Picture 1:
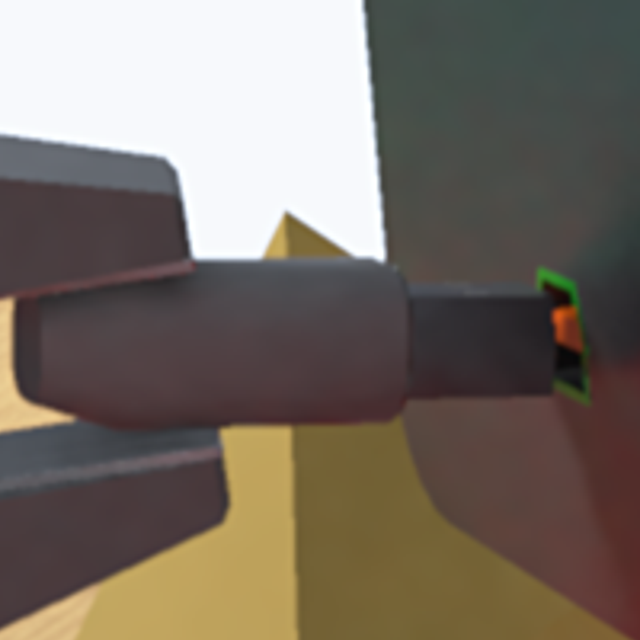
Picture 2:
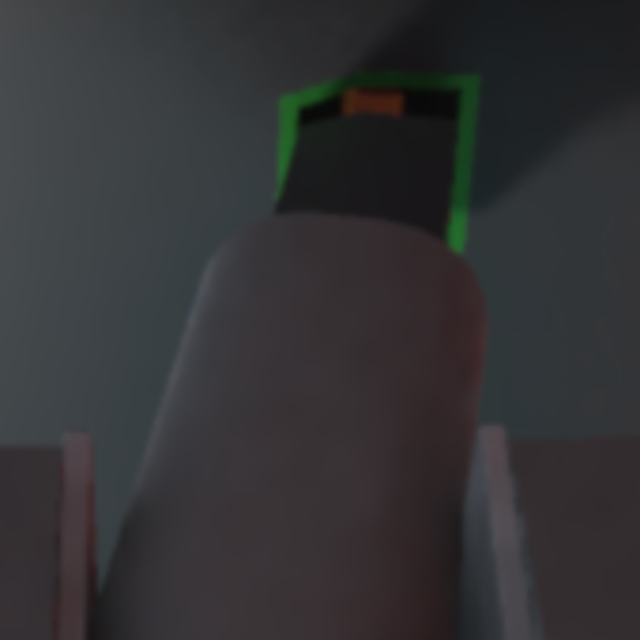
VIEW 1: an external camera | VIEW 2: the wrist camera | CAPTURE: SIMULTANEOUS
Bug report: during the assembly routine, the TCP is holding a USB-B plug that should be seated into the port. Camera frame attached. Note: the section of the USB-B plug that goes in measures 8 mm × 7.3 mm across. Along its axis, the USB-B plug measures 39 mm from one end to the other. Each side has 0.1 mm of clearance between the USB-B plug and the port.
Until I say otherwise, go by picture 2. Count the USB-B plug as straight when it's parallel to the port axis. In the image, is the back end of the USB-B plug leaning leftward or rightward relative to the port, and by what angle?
Leftward, 8°
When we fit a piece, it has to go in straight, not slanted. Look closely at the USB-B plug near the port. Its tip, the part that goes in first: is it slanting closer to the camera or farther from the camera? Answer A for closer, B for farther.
B
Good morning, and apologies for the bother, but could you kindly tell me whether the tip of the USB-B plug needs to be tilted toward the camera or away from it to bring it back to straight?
Toward
